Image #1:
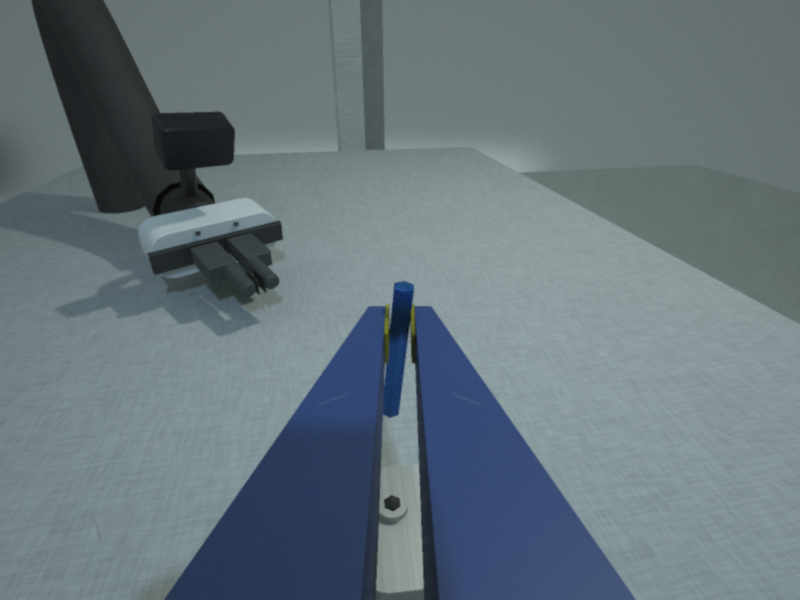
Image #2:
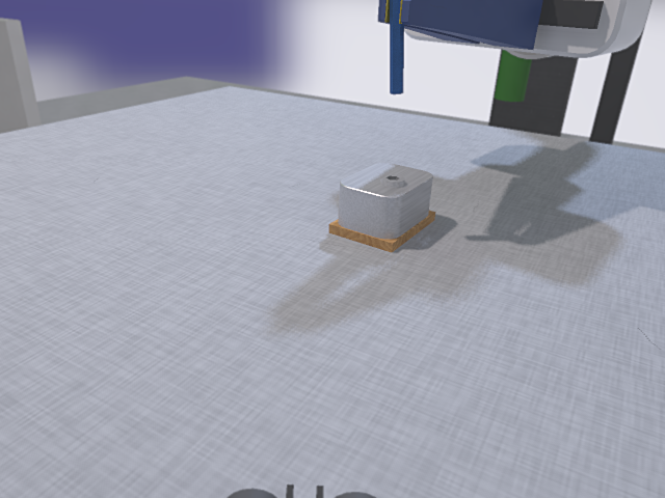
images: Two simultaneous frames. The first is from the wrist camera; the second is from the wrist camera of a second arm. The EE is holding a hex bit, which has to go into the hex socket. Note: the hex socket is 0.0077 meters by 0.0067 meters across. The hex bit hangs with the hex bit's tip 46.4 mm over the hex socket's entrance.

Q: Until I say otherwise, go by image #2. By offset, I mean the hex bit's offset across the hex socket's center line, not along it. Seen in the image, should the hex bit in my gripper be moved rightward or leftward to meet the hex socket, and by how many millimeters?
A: Rightward, 2.2 mm
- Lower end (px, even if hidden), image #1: x=390, y=411
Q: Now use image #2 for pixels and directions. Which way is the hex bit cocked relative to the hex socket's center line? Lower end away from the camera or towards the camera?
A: Towards
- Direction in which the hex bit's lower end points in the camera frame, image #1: [-0.09, 0.87, 0.48]
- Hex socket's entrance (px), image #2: x=393, y=178
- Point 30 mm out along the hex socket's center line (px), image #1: x=391, y=452
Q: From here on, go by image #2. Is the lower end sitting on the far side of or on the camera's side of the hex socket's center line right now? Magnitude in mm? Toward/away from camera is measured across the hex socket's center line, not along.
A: Camera's side, 4.2 mm
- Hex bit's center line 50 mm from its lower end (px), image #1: x=403, y=293
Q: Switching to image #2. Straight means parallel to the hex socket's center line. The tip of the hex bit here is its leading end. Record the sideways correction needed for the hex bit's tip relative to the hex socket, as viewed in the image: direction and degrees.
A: Left, 5°
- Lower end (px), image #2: x=396, y=93
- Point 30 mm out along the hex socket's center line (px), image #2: x=398, y=124
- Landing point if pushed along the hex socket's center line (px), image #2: x=388, y=180
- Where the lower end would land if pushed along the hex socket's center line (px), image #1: x=391, y=492
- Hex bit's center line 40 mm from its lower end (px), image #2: x=397, y=8
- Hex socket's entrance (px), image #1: x=392, y=503
